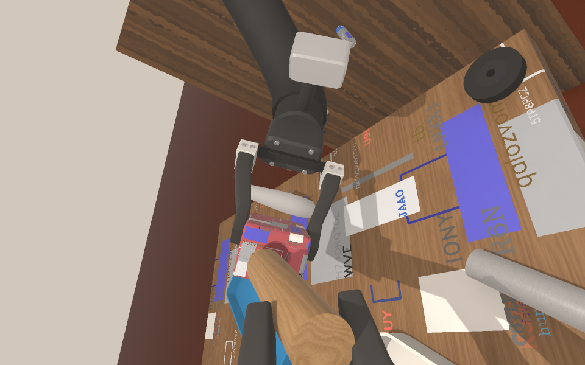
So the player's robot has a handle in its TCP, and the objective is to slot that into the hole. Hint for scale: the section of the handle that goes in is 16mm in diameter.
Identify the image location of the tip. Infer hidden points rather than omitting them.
(260, 261)
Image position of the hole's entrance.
(275, 256)
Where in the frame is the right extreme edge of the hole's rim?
(288, 255)
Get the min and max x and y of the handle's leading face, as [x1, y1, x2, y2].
[249, 250, 271, 272]
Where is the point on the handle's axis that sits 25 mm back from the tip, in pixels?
(267, 270)
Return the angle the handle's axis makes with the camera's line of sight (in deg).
15
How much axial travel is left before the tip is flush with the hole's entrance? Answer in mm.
Can't tell exactly from nearly end-on: about 0 to 23 mm. A side view would help.
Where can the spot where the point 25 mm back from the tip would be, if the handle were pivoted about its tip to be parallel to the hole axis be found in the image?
(258, 272)
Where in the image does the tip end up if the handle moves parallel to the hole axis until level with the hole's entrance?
(261, 258)
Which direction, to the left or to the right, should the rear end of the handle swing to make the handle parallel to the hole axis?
Left
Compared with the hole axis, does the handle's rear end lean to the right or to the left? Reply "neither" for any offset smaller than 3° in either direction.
Right
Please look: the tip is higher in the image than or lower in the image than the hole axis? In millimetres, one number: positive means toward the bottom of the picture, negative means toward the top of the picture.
+1.8
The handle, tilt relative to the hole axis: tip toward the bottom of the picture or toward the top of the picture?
Down
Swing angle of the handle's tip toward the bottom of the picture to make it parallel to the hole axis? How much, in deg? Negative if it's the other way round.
-3
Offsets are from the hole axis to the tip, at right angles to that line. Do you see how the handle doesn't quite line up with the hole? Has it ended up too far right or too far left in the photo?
It's ended up too far left.
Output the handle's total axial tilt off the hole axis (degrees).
12
